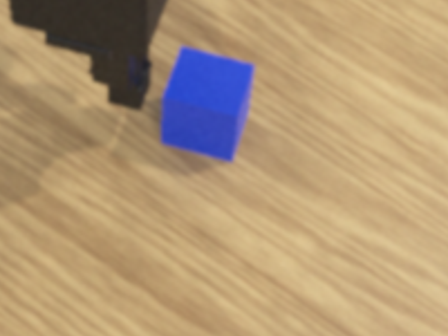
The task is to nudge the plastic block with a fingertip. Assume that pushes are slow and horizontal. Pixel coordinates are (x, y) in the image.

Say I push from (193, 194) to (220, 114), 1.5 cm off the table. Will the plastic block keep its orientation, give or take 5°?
No.
